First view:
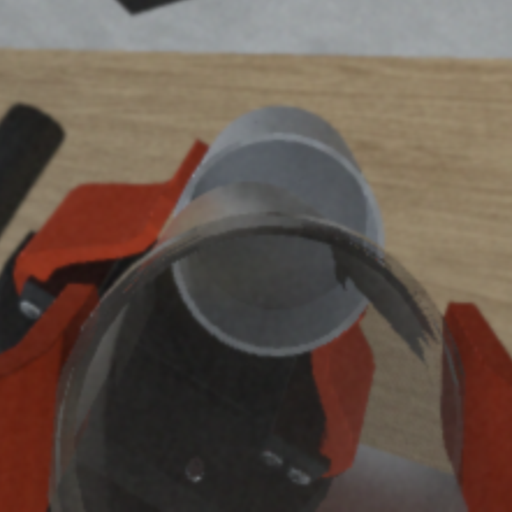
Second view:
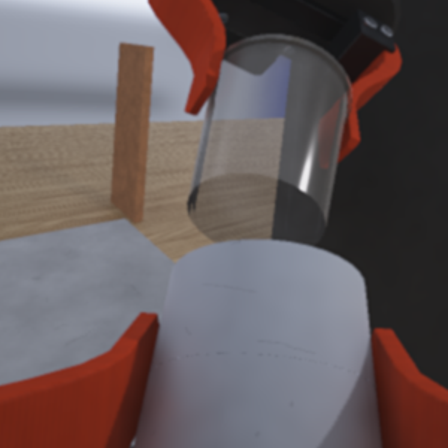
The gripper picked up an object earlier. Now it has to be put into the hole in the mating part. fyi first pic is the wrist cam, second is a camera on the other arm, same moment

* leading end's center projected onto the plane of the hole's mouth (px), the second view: [250, 278]
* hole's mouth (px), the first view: [277, 242]
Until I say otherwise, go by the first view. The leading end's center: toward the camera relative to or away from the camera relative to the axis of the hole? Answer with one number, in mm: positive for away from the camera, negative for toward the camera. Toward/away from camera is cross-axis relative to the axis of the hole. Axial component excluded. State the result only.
2.2
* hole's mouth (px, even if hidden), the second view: [266, 287]
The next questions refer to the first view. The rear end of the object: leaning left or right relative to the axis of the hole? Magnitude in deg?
right, 6°
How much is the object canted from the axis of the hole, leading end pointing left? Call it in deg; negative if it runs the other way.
6
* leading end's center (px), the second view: [255, 219]
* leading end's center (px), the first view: [246, 279]
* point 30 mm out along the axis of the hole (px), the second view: [273, 176]
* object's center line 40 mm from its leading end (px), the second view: [276, 108]
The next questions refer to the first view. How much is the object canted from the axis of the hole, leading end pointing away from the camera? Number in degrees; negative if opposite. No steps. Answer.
1
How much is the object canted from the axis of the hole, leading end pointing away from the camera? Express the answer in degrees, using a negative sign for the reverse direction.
1
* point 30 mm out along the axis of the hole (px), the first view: [275, 307]
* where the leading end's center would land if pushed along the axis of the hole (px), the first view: [250, 251]
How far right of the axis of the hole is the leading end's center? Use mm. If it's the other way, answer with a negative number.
-5.0
